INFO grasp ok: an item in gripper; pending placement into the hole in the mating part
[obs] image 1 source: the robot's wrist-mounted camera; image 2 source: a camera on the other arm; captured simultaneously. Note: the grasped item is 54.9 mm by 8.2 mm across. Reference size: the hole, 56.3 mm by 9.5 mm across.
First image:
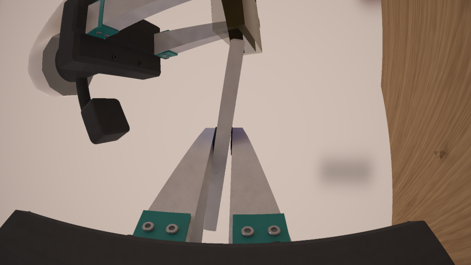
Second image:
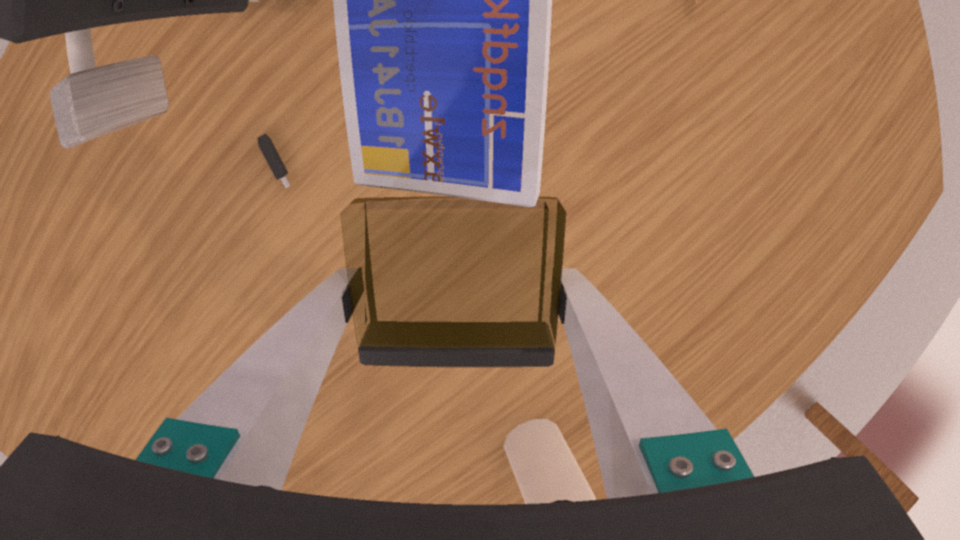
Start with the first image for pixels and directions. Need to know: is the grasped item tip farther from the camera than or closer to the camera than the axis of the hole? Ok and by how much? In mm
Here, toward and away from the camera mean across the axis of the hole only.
Closer, 1.9 mm
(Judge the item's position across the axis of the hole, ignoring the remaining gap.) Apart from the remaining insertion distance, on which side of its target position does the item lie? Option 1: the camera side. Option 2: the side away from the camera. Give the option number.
1
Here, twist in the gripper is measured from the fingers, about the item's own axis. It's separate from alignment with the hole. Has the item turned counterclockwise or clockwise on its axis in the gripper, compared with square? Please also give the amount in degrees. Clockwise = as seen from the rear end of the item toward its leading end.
0°
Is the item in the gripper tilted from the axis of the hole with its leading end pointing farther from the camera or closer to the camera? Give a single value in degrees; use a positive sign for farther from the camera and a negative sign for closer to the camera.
-3
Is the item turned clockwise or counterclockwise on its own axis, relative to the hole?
Clockwise
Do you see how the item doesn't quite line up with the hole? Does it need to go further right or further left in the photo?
It needs to go further right.
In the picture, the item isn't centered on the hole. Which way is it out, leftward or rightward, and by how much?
Leftward, 3.1 mm
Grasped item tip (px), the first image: (238, 49)
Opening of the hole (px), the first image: (242, 43)
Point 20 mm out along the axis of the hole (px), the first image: (244, 71)
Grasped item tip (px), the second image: (443, 190)
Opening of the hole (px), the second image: (453, 203)
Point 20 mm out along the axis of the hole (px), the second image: (452, 137)
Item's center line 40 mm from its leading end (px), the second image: (439, 54)
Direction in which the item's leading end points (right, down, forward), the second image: [0.00, 0.79, 0.61]
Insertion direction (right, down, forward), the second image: [0.00, 0.92, 0.40]
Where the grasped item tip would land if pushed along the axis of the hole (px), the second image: (444, 206)
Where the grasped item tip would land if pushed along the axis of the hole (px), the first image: (237, 42)
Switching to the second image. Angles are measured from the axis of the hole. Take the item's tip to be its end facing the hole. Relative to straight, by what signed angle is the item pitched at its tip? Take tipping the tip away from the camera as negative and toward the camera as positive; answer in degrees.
-14°
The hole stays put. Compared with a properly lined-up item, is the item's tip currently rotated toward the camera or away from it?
The tip is rotated 14° away from the camera.
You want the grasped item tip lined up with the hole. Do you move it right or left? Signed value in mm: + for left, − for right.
-2.7
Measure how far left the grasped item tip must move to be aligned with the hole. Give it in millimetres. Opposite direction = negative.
-2.7
